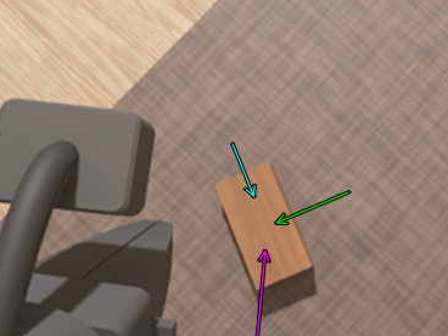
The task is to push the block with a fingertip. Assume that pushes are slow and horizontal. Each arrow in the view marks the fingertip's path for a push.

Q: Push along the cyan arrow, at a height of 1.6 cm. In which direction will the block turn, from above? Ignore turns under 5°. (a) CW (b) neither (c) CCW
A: b
